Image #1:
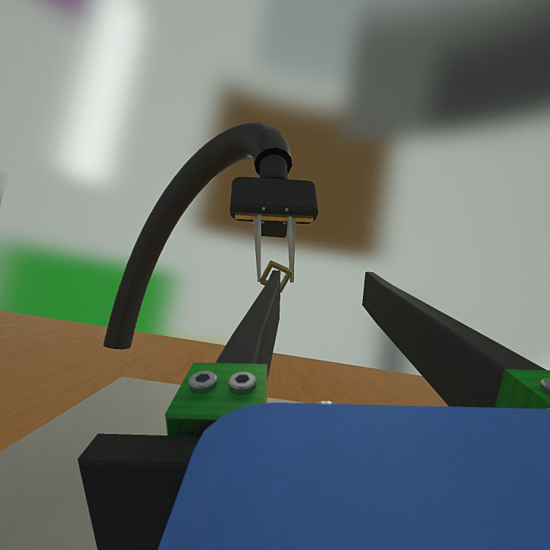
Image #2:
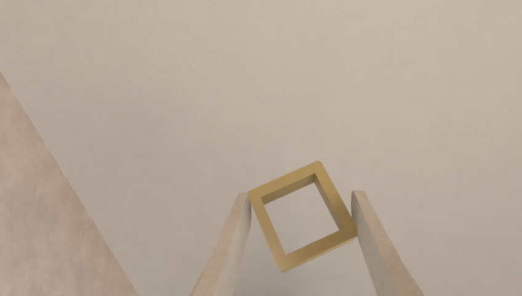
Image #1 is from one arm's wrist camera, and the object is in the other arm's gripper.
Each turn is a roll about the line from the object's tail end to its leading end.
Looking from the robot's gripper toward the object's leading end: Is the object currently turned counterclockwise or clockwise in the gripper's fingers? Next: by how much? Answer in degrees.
counterclockwise, 24°

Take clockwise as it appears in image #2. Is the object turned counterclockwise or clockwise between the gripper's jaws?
counterclockwise

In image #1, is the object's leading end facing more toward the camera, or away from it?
toward

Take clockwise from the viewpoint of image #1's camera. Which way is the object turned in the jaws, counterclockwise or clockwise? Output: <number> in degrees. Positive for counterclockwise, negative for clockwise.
-24

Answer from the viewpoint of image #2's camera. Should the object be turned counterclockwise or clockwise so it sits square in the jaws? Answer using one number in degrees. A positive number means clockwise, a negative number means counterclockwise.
+24
